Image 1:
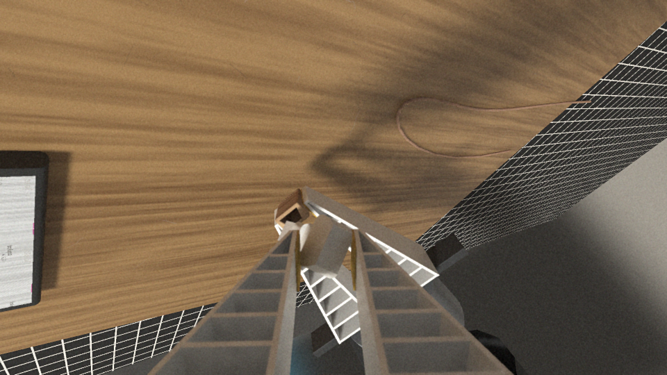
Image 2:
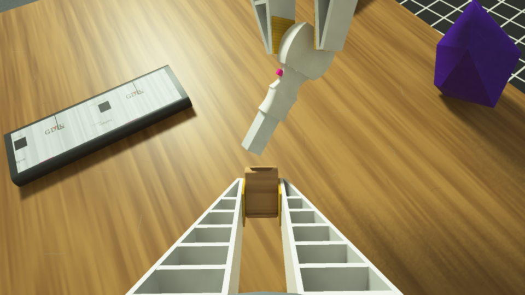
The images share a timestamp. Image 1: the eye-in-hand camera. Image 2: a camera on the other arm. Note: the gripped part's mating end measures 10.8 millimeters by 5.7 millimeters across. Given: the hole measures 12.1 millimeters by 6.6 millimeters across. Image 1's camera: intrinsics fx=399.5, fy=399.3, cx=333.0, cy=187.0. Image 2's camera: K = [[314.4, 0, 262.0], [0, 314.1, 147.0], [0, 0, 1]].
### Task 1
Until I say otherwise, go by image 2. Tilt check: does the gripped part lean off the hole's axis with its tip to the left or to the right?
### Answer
Left
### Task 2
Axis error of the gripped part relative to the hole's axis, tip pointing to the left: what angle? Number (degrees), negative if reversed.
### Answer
29
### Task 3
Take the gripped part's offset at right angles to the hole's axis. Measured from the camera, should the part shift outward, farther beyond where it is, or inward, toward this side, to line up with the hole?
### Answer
Outward
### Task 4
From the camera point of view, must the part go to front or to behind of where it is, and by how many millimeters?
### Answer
To behind, 1.2 mm
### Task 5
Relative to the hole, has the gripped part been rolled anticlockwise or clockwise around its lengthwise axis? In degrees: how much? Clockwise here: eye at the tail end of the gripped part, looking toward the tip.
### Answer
19 degrees anticlockwise
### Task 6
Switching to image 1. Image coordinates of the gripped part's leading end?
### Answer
(286, 232)
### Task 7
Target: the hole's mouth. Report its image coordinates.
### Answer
(292, 218)
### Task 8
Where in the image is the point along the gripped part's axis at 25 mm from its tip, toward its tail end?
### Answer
(302, 238)
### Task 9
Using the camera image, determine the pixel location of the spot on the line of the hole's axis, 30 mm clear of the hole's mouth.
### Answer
(288, 245)
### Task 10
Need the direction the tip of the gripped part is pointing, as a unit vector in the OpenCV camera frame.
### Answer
[-0.40, 0.00, 0.91]
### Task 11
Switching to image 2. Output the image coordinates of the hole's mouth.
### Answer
(261, 168)
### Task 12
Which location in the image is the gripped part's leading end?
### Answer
(252, 151)
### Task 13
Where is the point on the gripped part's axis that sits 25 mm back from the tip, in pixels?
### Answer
(277, 104)
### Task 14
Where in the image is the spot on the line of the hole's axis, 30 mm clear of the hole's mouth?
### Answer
(260, 107)
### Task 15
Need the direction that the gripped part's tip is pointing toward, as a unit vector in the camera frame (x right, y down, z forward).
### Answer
[-0.47, 0.86, 0.18]
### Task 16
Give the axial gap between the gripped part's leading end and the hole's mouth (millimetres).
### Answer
9.2
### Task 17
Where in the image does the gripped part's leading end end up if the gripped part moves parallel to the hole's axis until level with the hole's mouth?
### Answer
(252, 169)
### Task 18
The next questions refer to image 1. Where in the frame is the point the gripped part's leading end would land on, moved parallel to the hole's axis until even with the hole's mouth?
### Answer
(287, 225)
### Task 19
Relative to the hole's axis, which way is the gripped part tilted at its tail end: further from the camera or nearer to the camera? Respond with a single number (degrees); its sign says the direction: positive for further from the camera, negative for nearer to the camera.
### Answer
-23
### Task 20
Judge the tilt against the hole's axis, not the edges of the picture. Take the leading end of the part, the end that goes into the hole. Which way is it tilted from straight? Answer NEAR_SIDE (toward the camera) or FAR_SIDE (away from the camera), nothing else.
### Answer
FAR_SIDE
